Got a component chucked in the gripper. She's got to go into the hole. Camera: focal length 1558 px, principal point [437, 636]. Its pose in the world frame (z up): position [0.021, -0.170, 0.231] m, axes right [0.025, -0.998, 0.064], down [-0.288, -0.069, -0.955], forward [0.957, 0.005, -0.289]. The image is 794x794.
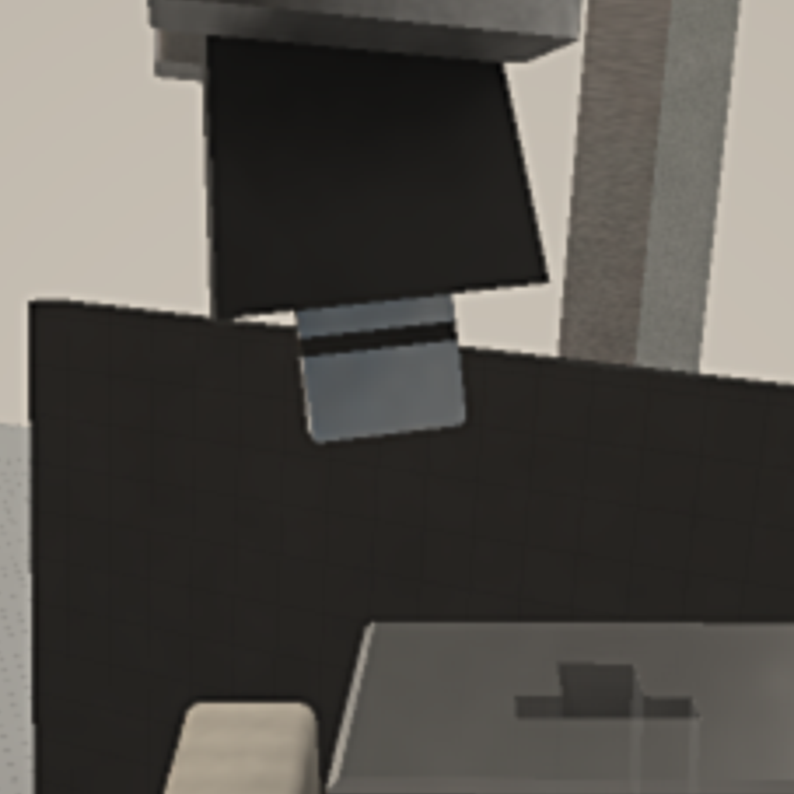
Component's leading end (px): [380, 428]
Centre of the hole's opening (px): [601, 689]
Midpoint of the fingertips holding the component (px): [324, 62]
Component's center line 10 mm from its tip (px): [351, 171]
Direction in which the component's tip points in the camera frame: [0.11, 0.97, 0.22]
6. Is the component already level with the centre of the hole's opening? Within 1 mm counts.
No
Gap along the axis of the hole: 9 mm
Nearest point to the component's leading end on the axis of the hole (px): [607, 452]
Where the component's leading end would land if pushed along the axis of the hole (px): [384, 645]
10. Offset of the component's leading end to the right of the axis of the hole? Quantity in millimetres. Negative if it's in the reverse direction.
-9
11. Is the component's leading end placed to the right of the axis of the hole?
No
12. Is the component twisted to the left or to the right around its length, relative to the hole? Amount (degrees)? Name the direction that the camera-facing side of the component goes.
Right, 11 degrees
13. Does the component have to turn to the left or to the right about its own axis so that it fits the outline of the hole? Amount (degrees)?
Left, 11 degrees
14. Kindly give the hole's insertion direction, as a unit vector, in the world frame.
[-0.01, -0.07, -1.00]
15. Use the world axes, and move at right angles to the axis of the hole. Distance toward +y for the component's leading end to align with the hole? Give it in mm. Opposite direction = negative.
-9
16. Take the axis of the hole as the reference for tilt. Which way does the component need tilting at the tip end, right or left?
Left
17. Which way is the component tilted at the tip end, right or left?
Right
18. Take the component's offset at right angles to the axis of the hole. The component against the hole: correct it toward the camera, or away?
toward the camera
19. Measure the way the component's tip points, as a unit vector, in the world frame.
[-0.07, -0.17, -0.98]
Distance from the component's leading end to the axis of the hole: 10 mm
